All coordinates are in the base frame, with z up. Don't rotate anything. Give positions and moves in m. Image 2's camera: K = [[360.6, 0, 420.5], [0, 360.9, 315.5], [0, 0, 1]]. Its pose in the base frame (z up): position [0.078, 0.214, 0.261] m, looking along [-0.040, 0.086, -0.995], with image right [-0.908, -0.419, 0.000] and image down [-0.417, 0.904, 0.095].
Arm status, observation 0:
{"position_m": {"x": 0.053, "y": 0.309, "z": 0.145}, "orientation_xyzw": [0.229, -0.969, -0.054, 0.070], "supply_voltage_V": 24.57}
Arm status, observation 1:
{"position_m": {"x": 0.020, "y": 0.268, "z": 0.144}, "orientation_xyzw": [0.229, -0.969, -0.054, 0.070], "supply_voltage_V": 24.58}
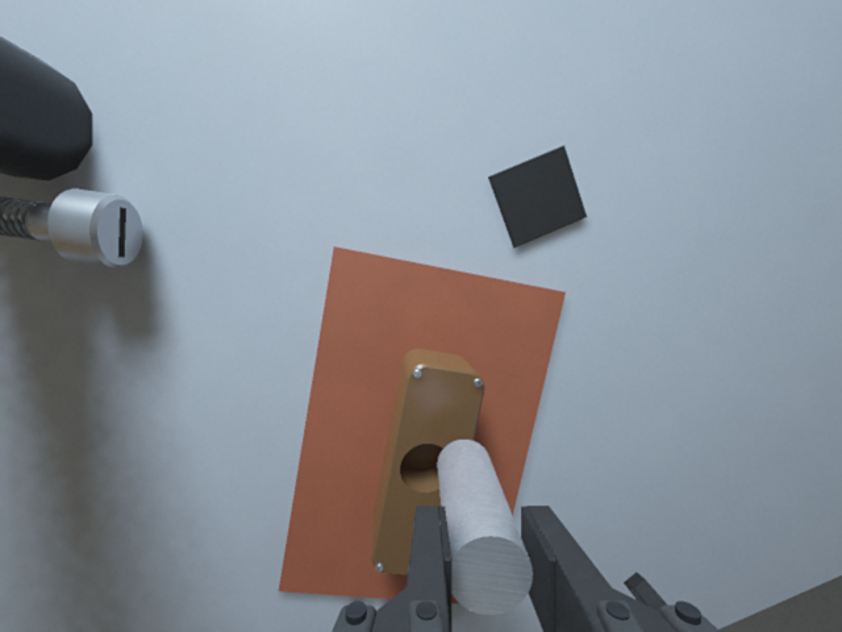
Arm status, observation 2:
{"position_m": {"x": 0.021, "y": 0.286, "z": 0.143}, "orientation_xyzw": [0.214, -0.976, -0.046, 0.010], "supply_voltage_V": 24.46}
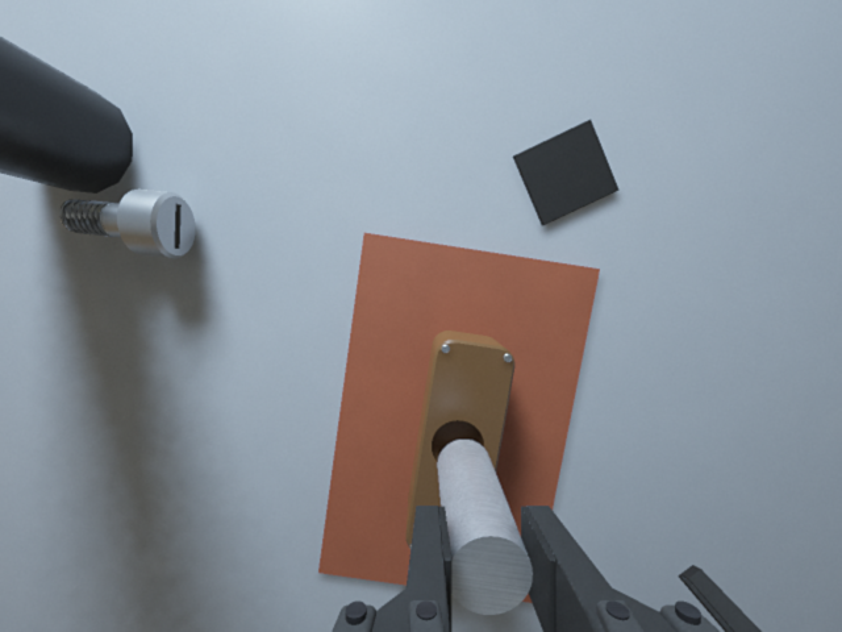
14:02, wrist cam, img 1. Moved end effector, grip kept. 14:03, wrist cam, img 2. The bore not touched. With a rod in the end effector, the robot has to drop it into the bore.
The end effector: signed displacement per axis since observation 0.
{"x": -0.032, "y": -0.023, "z": -0.002}

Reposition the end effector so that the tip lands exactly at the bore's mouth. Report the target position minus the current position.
{"x": 0.001, "y": 0.001, "z": -0.022}

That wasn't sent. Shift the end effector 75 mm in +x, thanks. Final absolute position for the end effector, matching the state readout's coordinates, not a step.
{"x": 0.096, "y": 0.286, "z": 0.143}

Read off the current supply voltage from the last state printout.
24.46 V
